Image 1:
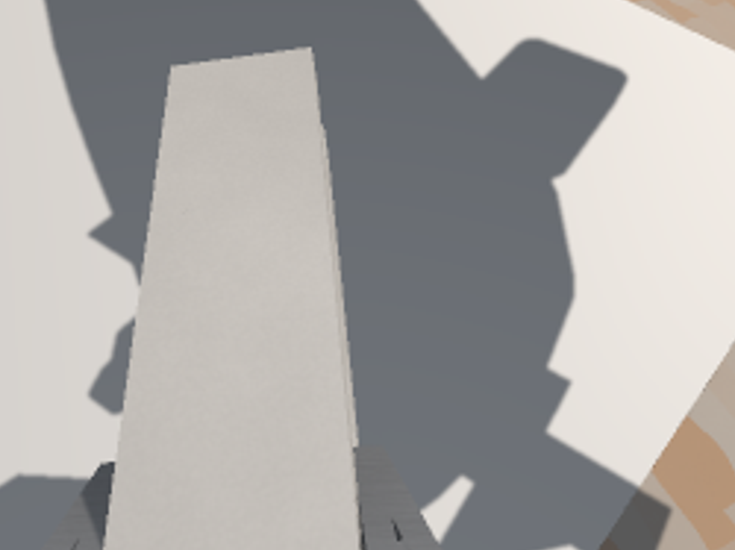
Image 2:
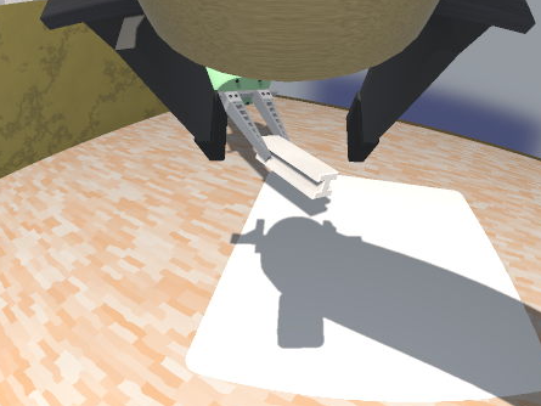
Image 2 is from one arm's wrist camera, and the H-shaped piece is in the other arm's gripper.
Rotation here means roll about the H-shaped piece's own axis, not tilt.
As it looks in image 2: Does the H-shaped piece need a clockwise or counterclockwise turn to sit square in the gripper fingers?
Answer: Counterclockwise
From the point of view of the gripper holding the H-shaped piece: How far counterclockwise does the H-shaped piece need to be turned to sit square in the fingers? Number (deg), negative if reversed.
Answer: -6
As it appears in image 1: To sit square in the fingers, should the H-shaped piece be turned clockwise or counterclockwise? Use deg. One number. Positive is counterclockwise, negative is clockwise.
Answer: -6
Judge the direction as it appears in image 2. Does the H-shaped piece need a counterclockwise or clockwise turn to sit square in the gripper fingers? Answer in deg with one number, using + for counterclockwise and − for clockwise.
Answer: +6
